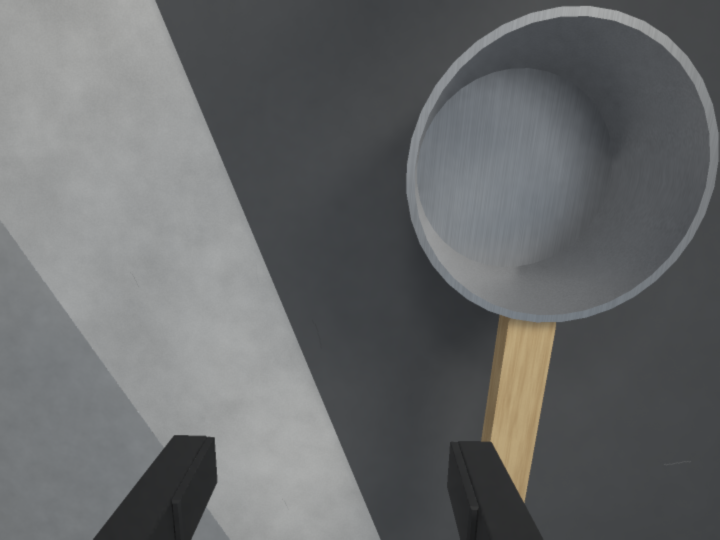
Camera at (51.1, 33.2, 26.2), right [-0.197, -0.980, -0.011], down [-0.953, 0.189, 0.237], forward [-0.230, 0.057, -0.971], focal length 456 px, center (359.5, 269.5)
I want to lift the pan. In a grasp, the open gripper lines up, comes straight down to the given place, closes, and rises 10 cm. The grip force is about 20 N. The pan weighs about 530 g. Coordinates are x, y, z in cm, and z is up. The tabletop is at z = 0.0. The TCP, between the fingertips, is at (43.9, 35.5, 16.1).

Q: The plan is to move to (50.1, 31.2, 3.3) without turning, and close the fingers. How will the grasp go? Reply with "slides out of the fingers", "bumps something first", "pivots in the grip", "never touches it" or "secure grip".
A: secure grip
